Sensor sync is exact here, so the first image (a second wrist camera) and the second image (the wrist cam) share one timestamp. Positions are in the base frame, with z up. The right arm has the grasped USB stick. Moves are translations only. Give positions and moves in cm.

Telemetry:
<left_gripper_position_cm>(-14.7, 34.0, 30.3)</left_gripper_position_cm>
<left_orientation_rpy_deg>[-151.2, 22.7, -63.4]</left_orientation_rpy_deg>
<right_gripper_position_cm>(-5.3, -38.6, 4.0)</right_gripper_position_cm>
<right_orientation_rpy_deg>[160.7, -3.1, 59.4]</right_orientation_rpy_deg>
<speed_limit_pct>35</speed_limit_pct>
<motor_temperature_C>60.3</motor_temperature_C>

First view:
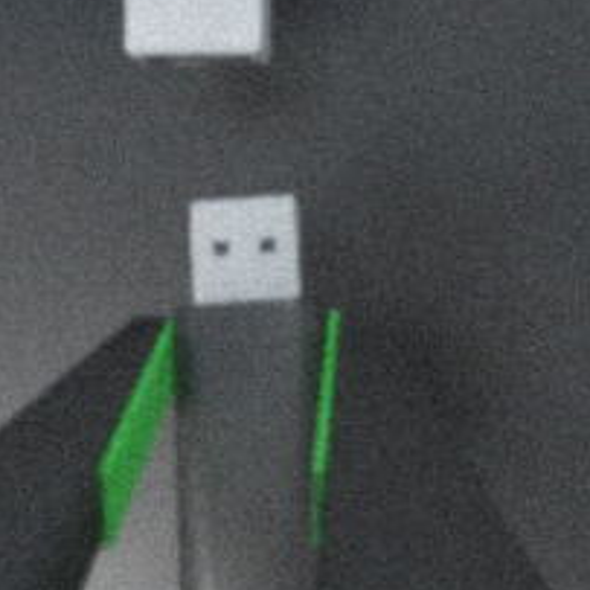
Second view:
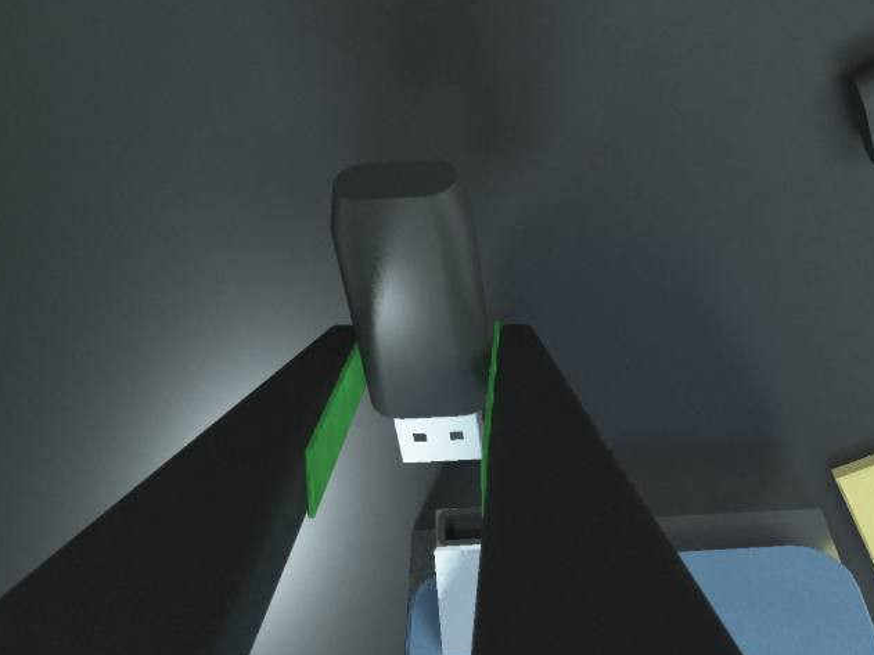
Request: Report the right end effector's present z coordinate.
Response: 4.0

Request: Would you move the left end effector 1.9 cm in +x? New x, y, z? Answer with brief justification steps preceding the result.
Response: Now at (-14.7, 34.0, 30.3)
Move by (1.9, 0.0, 0.0)
x: -14.7 + 1.9 = -12.8
y: 34.0 + 0.0 = 34.0
z: 30.3 + 0.0 = 30.3
=> (-12.8, 34.0, 30.3)
